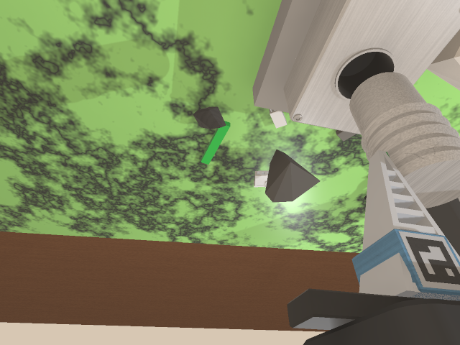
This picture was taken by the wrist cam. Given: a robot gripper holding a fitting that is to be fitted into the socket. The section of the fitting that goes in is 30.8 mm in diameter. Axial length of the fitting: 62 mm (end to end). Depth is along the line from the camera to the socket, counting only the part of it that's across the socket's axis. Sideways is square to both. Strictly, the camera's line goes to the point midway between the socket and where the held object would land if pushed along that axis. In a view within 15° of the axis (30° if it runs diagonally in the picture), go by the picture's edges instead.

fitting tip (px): (378, 96)
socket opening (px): (365, 77)
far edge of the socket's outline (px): (375, 94)
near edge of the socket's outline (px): (353, 58)
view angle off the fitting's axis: 43°
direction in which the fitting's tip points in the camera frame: [0.00, -0.76, 0.65]
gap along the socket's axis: 29.2 mm
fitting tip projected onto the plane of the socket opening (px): (361, 69)
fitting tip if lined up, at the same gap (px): (381, 105)
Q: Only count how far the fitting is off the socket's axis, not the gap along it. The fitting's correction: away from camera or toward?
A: Away from the camera.
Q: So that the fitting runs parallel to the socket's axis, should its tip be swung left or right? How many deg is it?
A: 0°
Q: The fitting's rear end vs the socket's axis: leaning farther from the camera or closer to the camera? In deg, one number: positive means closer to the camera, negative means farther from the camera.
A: 0
